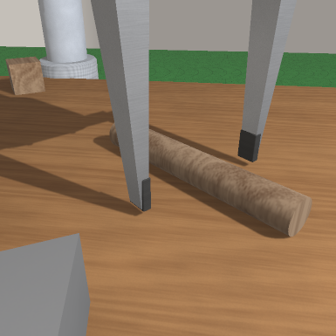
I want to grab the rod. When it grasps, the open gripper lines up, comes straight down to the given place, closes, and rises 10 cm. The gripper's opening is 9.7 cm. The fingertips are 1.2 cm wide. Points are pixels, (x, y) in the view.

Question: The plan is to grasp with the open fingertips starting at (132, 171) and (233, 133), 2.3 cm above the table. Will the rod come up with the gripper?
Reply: No.
